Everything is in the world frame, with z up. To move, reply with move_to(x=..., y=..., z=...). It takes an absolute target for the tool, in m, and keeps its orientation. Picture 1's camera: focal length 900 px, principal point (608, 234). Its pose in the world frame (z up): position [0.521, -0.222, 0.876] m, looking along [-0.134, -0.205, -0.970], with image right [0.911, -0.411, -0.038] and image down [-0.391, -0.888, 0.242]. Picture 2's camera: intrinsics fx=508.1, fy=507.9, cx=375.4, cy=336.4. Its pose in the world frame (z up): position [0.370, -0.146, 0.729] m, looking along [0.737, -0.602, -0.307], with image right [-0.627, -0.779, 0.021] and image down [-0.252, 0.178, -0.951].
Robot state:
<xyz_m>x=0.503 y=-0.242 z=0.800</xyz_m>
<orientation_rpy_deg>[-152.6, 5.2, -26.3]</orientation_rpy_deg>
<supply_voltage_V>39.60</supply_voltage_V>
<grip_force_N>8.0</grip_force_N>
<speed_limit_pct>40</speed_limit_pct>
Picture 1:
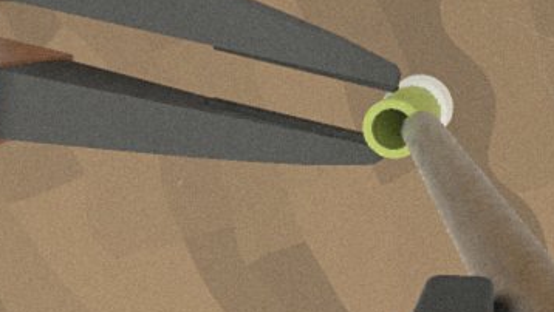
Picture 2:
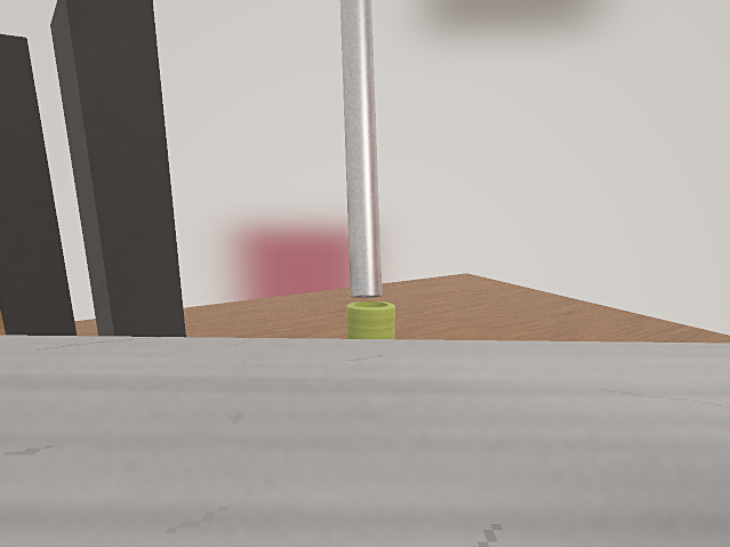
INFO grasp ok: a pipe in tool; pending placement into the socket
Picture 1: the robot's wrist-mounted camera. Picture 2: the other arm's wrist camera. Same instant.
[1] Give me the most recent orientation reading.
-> [-152.6, 5.2, -26.3]
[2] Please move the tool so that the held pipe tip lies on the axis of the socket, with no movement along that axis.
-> move_to(x=0.498, y=-0.239, z=0.801)
